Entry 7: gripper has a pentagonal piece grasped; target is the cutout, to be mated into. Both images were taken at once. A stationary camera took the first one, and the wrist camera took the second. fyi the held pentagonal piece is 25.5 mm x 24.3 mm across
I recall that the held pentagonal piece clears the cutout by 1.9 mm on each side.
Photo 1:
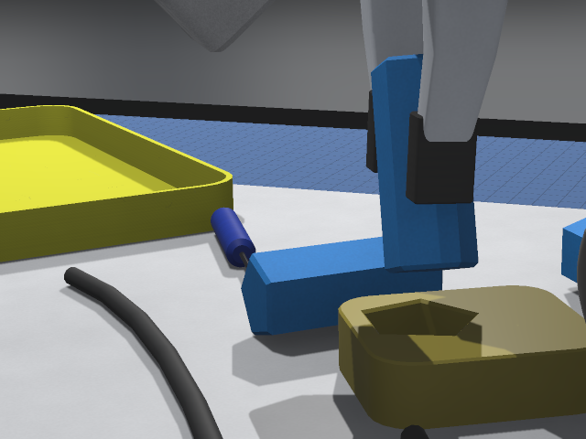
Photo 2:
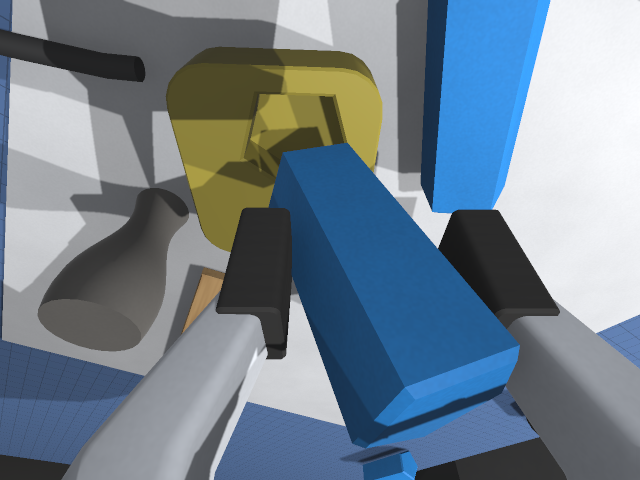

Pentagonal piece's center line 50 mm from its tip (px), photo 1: (418, 86)
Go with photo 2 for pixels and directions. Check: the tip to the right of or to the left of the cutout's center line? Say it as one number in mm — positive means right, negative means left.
5.6
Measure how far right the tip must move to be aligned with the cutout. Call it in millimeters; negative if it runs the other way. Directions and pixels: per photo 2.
-5.6
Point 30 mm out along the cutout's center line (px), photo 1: (419, 208)
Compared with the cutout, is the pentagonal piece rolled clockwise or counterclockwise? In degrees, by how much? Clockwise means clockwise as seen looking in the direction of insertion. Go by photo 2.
Counterclockwise, 1.2 degrees
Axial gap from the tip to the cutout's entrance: 11.5 mm
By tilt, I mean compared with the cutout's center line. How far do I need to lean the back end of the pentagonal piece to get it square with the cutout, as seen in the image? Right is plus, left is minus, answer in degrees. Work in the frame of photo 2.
-19.0°
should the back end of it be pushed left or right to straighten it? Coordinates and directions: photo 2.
left
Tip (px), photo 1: (431, 269)
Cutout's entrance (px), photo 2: (295, 145)
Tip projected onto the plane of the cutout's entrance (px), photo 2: (314, 162)
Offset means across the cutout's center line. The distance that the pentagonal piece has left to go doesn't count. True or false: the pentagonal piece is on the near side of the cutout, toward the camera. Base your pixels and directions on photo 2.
False
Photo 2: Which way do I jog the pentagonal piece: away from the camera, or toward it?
toward
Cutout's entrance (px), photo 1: (418, 317)
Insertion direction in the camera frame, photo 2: [0.00, -0.67, 0.74]
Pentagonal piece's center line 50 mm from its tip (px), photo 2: (417, 362)
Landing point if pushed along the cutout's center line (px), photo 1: (431, 310)
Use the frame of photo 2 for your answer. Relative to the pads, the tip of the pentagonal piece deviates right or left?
Left
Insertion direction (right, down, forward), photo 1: [0.02, 0.97, 0.25]
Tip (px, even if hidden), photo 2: (314, 184)
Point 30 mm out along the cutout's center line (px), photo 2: (287, 212)
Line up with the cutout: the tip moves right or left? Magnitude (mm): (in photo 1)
Left, 3.3 mm
